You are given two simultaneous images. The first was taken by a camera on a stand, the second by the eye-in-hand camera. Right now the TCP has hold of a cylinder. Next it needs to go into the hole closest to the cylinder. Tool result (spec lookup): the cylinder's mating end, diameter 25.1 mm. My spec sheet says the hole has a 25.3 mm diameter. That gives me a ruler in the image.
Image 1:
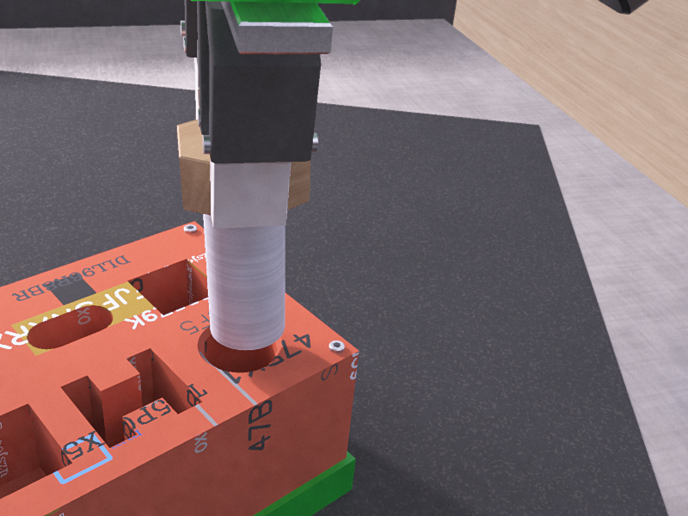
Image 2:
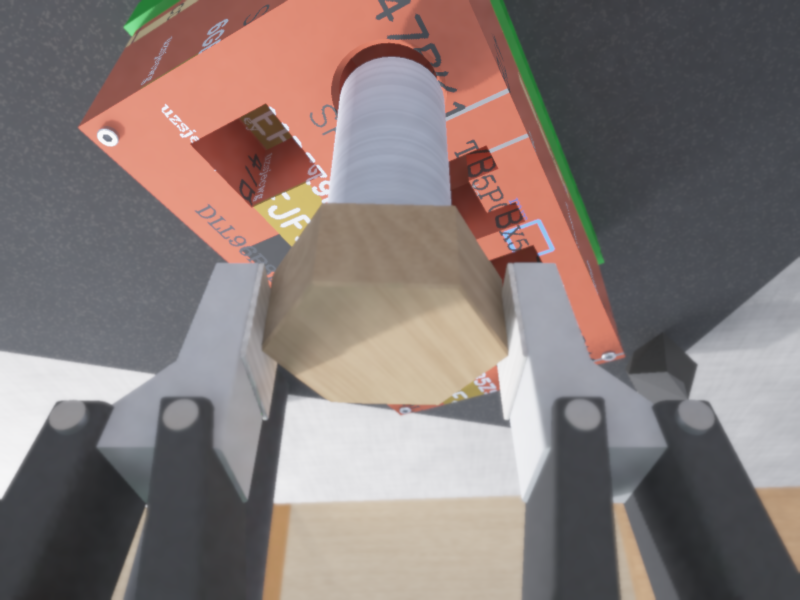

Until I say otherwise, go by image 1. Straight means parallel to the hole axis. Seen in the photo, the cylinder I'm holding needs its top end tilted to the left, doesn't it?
No
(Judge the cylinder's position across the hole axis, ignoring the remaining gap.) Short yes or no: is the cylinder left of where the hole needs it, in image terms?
No
